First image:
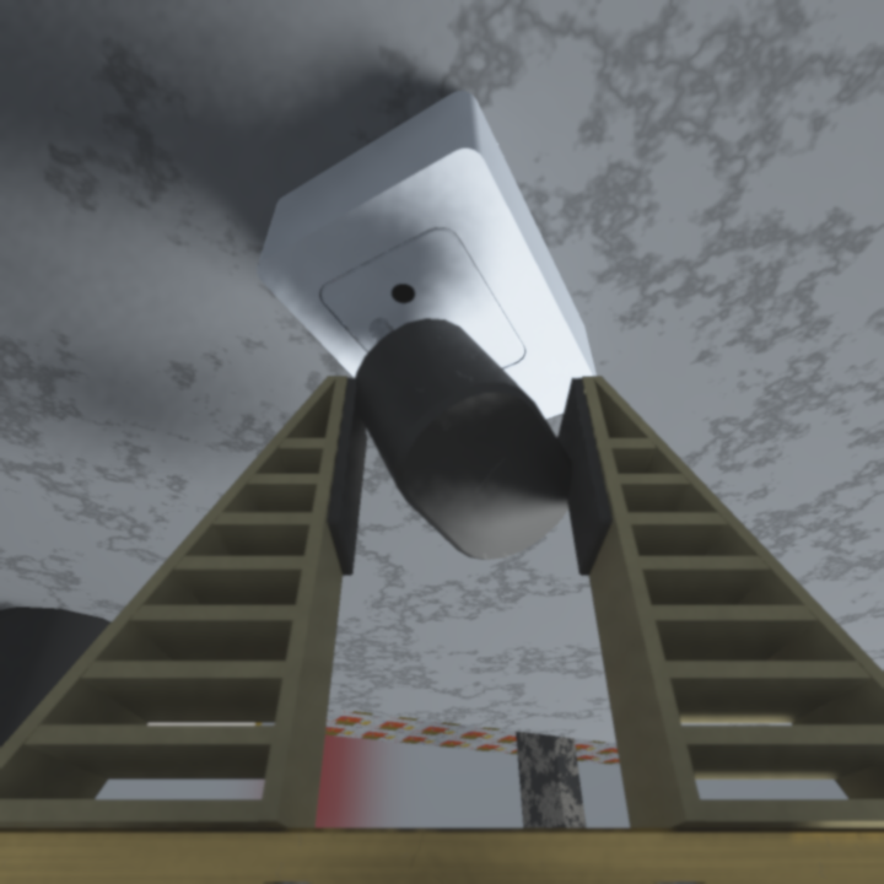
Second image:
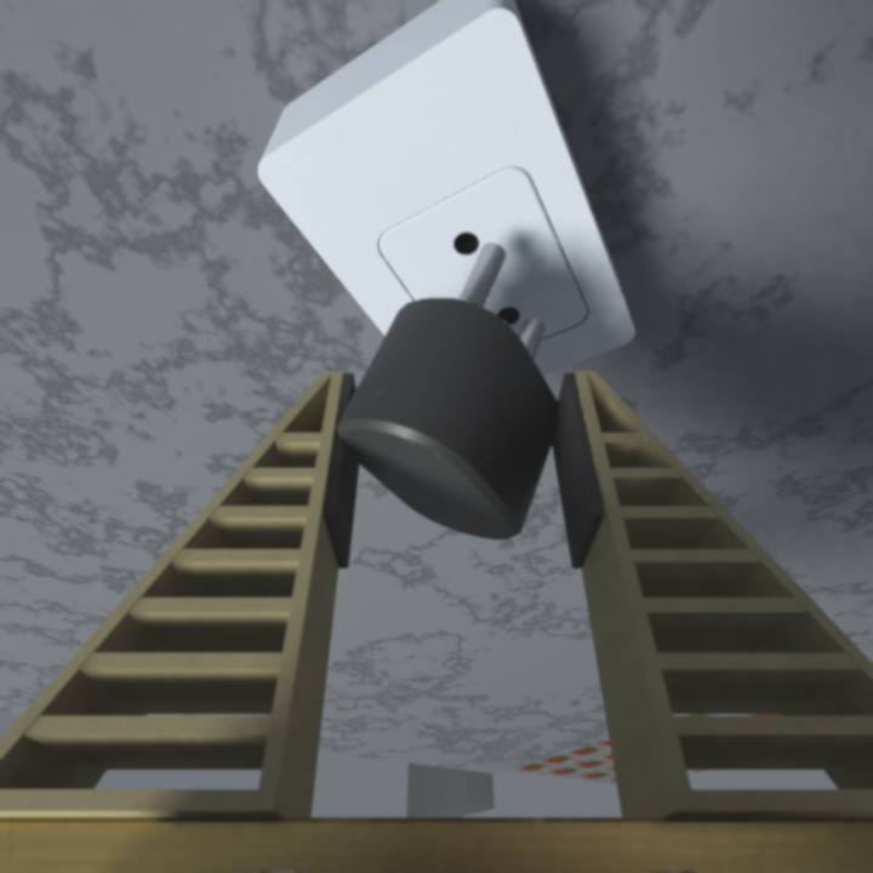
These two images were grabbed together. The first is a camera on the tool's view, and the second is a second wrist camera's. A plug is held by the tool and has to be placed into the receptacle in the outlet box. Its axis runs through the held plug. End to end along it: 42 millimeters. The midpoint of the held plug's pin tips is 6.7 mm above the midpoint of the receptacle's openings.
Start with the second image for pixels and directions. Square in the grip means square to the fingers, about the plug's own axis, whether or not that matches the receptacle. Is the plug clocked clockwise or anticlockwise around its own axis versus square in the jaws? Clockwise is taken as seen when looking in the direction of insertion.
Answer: anticlockwise
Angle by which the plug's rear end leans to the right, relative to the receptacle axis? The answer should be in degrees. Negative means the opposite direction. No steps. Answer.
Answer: -24
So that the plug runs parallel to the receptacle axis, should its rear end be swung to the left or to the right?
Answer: right
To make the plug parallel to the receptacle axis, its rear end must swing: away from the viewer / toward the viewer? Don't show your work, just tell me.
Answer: toward
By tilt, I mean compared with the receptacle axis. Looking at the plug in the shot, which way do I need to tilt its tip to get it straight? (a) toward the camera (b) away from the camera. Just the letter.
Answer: b
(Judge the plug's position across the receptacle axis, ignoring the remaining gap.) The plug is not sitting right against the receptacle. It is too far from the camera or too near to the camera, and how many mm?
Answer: Too near to the camera, by 2.2 mm.
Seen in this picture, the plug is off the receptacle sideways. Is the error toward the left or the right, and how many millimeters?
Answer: Toward the right, 5.1 mm
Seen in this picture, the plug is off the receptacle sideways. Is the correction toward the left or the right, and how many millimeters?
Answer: Toward the left, 5.1 mm
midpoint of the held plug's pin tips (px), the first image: (405, 360)
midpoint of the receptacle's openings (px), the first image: (427, 326)
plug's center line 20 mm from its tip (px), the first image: (441, 409)
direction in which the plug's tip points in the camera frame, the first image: [-0.37, -0.55, 0.75]
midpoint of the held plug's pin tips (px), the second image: (516, 289)
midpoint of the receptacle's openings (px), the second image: (488, 282)
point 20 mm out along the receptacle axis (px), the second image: (494, 349)
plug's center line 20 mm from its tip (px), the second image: (479, 376)
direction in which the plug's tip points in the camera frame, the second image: [0.37, -0.84, 0.39]
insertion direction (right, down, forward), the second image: [0.01, -0.76, 0.65]
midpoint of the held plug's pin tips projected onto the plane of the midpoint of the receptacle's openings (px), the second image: (513, 268)
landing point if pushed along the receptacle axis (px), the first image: (406, 337)
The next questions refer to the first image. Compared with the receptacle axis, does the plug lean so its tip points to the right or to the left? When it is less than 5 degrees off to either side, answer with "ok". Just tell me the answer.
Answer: left
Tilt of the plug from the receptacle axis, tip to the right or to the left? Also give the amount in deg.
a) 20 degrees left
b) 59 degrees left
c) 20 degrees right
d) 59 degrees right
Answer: a
